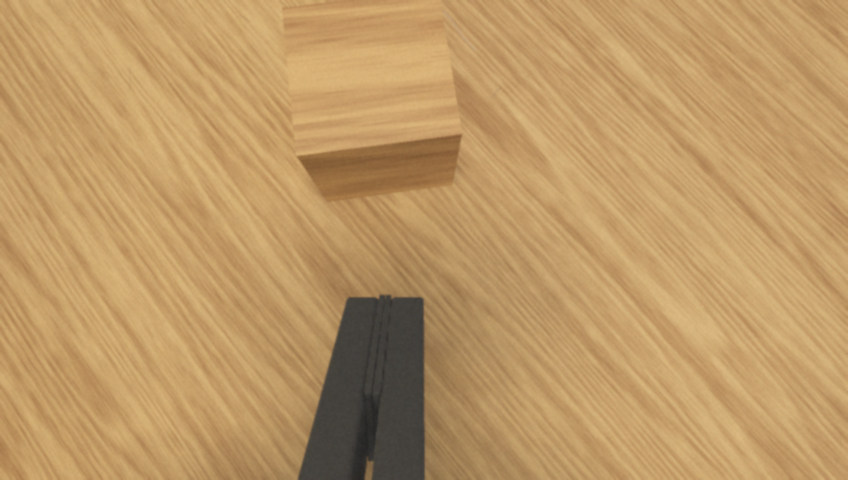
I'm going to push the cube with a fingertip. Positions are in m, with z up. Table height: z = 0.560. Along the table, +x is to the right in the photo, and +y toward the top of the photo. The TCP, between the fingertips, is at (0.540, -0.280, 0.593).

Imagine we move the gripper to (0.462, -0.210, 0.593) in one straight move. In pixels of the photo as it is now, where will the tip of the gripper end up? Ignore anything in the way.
(127, 83)

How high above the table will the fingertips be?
0.033 m

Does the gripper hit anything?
No
